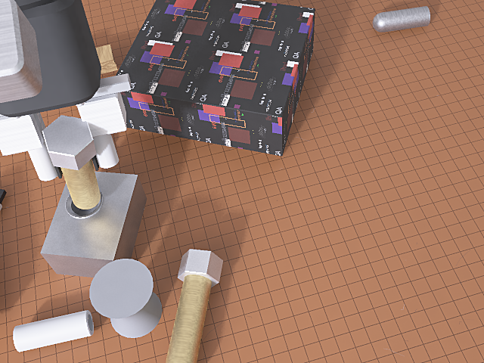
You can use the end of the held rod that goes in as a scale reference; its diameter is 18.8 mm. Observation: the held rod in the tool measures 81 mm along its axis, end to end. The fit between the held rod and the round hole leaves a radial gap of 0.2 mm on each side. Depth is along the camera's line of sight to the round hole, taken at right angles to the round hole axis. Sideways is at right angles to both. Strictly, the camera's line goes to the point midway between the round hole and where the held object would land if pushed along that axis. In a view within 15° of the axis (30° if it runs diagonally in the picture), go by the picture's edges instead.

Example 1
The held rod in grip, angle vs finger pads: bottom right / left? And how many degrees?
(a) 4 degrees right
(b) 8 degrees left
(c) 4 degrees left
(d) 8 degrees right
b
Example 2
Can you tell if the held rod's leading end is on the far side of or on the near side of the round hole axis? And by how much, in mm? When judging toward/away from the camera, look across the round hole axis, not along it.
3.7 mm to the near side
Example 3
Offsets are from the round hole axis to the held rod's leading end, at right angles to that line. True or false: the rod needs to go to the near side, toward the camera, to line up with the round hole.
False
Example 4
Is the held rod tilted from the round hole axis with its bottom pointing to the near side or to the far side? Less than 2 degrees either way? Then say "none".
Far side
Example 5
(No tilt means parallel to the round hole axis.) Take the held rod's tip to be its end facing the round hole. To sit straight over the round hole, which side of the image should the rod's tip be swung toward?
Right
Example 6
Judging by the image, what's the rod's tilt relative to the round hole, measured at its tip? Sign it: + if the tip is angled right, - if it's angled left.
-5°
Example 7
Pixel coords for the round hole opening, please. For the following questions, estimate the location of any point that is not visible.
(83, 201)
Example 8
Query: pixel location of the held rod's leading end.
(86, 197)
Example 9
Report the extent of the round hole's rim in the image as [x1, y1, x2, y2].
[70, 190, 97, 213]
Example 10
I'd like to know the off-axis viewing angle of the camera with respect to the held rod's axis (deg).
26
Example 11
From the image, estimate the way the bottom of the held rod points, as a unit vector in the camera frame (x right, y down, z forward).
[-0.12, 0.46, 0.88]
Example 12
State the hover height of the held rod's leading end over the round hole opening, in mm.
7.8
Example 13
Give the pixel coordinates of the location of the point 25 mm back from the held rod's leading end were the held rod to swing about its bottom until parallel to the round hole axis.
(75, 177)
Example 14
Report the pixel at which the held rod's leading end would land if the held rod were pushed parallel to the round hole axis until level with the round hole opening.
(89, 203)
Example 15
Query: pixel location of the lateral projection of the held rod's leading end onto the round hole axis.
(80, 195)
